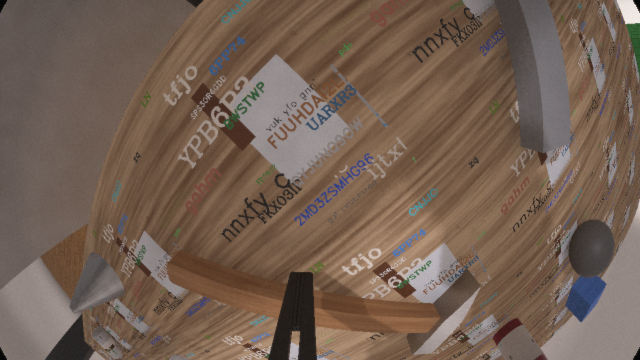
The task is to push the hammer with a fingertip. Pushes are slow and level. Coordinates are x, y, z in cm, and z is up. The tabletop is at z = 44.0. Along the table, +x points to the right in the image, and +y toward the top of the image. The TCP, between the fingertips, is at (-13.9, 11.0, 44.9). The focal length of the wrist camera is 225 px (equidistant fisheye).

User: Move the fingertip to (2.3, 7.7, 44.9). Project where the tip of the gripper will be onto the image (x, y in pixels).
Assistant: (493, 282)

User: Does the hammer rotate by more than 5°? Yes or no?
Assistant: Yes

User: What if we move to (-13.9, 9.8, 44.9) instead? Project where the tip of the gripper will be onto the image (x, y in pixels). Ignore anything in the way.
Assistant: (302, 287)

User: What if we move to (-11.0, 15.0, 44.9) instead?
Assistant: (353, 215)

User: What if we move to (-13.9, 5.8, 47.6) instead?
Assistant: (303, 351)
